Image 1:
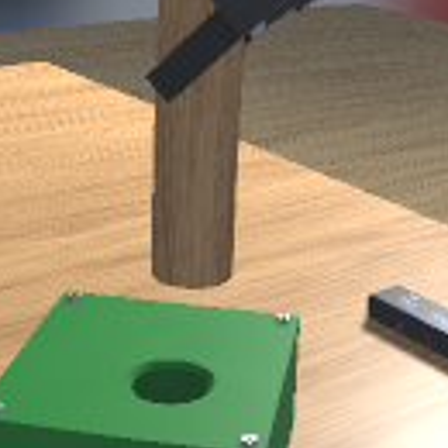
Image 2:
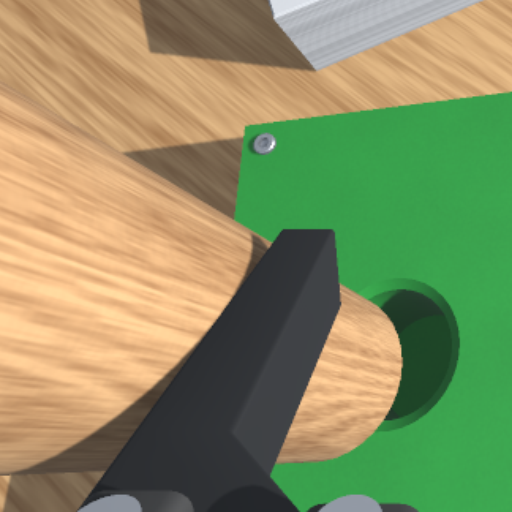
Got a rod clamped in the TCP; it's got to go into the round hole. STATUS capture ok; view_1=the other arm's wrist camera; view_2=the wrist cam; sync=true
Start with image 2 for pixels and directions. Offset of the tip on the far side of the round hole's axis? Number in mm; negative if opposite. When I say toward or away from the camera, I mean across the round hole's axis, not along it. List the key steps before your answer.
Image 2: tip at (326, 373), round hole at (390, 351)
Image 1: tip at (192, 272), round hole at (170, 381)
Let g be the gap along the axis, d the offset away from image 2's camera, and s the offset downward in image 2
s ≈ 6.7 mm
In image 2 it looks 8.2 mm out along the axis: 0.27 g + 0.96 d - 0.06 s = 8.2
In image 1 it looks 33.1 mm out along the axis: 0.87 g - 0.4 d - 0.29 s = 33.1
Solving: g = 39.3 mm, d = -2.1 mm
=> -2.1
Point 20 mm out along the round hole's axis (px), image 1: (170, 325)
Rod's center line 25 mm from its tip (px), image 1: (194, 194)
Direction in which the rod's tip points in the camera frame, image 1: [-0.09, 0.93, 0.35]
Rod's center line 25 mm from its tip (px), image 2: (272, 360)
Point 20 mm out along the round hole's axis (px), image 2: (364, 340)
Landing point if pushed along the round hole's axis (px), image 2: (386, 388)
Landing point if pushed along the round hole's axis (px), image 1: (190, 384)
